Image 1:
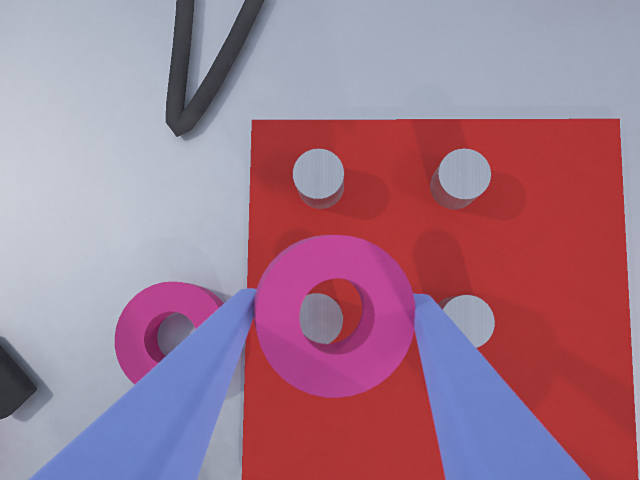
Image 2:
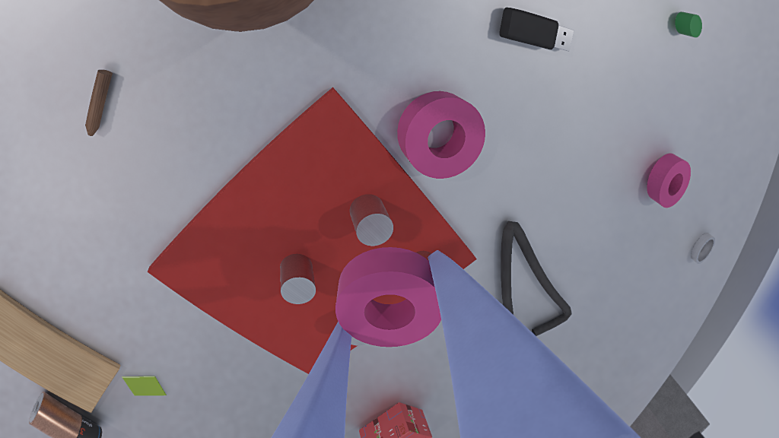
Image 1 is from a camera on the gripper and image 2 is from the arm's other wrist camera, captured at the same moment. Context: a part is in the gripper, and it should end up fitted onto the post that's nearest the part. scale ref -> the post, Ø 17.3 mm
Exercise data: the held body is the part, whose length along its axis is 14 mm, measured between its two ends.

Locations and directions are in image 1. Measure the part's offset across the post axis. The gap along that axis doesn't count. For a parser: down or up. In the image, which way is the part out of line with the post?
up
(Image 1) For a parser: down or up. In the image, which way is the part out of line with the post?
up
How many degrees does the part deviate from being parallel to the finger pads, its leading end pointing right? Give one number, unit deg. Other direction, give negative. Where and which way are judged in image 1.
-11
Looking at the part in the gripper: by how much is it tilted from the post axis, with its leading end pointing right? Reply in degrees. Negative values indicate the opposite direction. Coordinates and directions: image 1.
-11
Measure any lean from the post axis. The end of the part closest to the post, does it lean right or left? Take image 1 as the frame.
It leans left.
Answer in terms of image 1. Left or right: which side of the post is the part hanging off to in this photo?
right
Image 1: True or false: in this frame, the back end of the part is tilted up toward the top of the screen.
False
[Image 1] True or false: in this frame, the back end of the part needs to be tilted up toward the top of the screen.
True
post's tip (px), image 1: (316, 319)
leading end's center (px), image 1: (328, 309)
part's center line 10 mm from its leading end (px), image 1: (334, 314)
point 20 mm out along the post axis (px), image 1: (313, 321)
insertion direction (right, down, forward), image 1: [0.04, 0.12, 0.99]
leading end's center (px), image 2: (389, 287)
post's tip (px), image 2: (375, 230)
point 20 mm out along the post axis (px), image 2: (385, 255)
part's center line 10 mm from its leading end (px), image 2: (389, 305)
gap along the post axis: 34 mm
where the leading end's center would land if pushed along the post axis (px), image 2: (371, 241)
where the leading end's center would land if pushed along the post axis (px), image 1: (331, 309)
